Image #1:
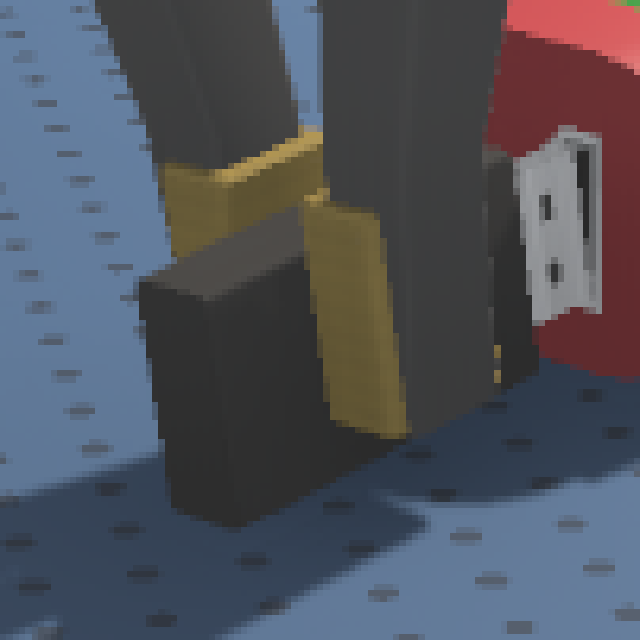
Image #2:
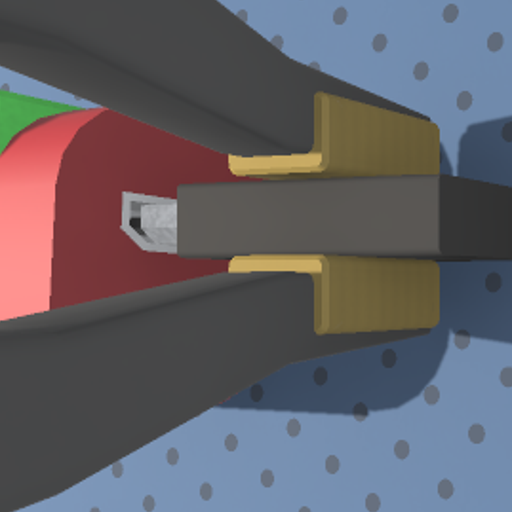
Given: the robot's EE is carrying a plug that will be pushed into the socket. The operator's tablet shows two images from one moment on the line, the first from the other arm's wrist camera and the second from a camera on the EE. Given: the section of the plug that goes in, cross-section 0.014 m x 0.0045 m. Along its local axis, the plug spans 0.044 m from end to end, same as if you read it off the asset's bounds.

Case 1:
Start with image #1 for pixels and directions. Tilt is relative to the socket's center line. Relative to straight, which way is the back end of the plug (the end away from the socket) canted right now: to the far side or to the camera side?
Far side
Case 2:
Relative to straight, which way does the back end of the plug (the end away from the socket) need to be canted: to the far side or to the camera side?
Camera side
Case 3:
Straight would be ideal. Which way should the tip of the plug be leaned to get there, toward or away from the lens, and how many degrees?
Away from the lens, 3°
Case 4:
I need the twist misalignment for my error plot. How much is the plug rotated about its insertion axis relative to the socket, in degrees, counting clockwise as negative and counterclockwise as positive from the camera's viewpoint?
3°
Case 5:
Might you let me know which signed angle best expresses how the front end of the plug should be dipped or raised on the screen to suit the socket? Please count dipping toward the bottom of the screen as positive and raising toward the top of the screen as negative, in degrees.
+5°
